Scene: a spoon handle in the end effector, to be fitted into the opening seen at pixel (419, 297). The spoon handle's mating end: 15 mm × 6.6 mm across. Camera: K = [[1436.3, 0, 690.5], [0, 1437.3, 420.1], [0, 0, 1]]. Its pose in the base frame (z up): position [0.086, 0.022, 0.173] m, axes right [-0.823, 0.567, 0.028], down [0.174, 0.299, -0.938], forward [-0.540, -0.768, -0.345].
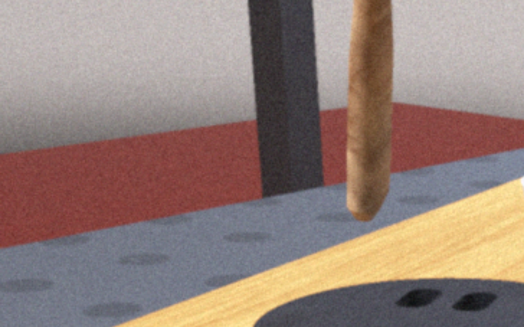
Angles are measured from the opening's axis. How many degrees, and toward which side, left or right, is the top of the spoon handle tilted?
3.8 degrees, right
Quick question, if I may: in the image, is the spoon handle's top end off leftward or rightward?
It is off 3.8° rightward.
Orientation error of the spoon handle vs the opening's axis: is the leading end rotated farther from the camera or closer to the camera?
farther
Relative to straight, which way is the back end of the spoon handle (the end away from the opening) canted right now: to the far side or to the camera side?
Camera side
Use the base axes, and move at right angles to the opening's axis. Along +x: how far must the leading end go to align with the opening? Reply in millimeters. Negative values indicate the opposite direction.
-3.5
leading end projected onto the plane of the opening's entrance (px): (371, 280)
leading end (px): (368, 212)
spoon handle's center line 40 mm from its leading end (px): (371, 47)
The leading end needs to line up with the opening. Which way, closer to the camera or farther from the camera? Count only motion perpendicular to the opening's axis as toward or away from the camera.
closer
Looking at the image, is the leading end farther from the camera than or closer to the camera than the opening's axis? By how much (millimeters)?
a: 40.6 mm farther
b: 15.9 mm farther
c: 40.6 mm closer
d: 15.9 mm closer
b
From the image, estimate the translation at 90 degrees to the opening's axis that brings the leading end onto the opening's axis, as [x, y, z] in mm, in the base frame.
[-3.5, 18.7, 0.0]
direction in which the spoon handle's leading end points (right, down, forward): [-0.15, 0.79, 0.59]
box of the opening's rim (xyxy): [395, 288, 442, 307]
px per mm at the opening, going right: 4.5
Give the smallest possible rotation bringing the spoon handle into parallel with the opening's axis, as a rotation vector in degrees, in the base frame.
[18, -3, 0]
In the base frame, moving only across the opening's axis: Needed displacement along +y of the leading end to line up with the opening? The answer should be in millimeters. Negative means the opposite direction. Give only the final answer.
+18.7
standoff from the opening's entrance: 16.1 mm
